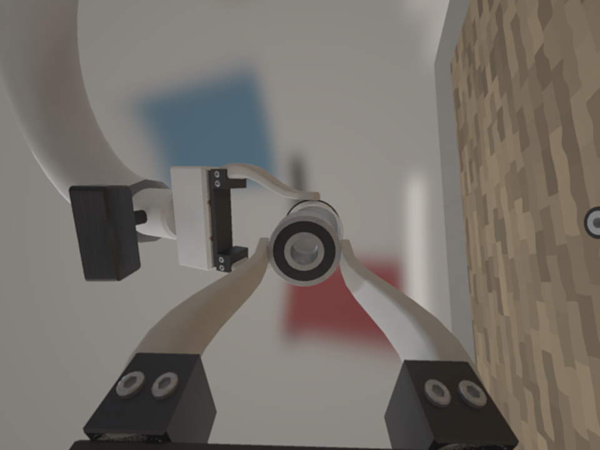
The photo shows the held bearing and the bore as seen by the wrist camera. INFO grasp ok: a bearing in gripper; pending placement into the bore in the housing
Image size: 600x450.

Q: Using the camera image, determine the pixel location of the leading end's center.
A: (304,242)

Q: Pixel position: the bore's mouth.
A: (313,233)

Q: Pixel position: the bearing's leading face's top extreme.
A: (304,210)

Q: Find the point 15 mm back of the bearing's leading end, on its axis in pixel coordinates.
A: (304,248)

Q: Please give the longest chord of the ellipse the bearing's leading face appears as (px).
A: 64

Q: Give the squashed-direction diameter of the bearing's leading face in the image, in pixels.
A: 61

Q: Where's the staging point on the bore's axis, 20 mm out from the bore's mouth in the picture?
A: (314,241)

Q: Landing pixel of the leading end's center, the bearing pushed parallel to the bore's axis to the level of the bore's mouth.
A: (304,233)
